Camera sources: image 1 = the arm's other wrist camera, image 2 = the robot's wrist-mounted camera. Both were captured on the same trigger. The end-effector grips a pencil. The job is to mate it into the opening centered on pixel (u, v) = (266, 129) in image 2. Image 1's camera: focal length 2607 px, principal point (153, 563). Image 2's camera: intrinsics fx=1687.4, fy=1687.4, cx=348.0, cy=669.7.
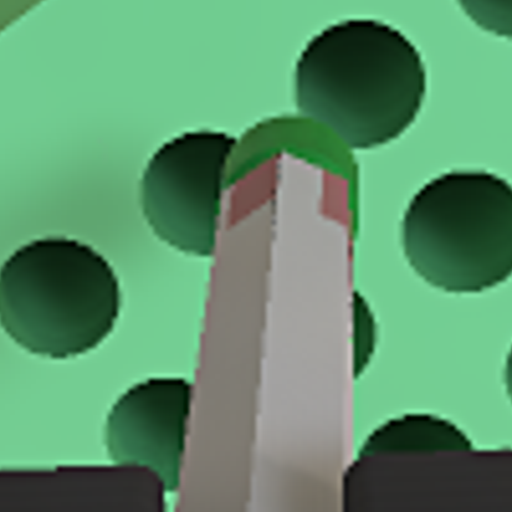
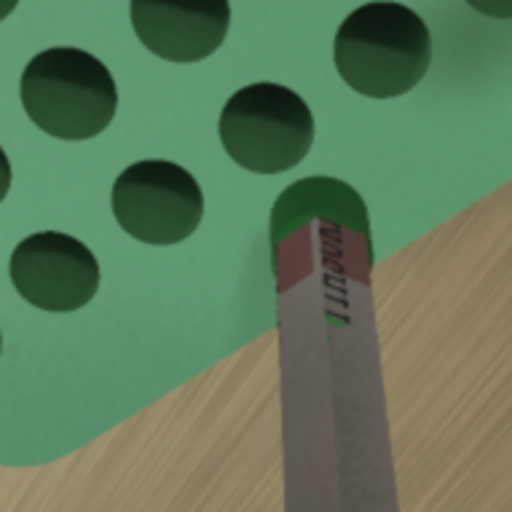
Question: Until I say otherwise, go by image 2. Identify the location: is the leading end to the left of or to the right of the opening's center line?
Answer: Right

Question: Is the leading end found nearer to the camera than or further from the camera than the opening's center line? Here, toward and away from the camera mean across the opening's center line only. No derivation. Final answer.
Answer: Nearer

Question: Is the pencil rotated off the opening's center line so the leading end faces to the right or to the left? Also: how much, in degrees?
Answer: 2.4 degrees left

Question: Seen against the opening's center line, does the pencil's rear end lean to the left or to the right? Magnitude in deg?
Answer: 2.4 degrees right

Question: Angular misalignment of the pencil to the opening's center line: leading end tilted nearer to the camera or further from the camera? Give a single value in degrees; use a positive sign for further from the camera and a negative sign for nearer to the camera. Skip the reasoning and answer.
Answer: 0.2

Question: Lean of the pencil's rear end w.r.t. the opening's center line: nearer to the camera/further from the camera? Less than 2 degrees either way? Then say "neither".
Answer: neither
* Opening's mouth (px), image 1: (359, 85)
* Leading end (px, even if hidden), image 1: (291, 178)
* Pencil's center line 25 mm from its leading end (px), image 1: (282, 296)
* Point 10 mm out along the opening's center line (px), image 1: (364, 120)
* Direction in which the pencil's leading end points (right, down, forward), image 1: [0.07, -0.44, 0.90]
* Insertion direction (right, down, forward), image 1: [0.03, -0.43, 0.90]
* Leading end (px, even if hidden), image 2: (318, 218)
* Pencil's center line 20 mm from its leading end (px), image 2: (326, 319)
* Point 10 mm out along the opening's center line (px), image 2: (263, 169)
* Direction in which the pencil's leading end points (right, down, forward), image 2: [-0.05, -0.66, 0.75]
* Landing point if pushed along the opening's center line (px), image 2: (319, 124)
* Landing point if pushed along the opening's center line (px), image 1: (285, 94)

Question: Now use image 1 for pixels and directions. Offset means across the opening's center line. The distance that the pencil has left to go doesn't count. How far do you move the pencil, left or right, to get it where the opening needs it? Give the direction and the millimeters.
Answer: 6 mm right
